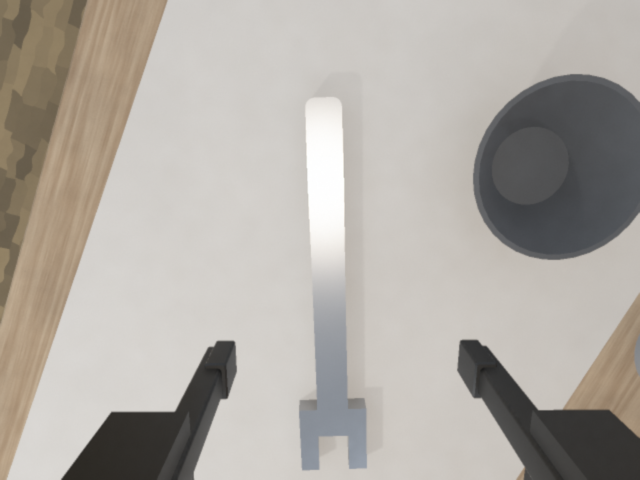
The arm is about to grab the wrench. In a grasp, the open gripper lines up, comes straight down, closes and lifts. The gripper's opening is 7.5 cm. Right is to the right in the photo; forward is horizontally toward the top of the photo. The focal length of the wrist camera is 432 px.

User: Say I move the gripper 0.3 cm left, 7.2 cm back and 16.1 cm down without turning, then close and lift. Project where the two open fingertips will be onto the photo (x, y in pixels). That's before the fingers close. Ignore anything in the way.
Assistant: [276, 337] and [377, 336]

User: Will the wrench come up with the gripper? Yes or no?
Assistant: Yes

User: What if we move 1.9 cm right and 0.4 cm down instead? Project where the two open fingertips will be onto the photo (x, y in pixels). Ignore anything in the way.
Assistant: [294, 350] and [509, 349]

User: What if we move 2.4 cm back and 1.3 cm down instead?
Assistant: [245, 395] and [442, 394]

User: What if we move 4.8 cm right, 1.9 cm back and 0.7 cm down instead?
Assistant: [374, 392] and [579, 391]

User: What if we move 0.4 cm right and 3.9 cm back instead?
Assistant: [253, 454] and [462, 453]
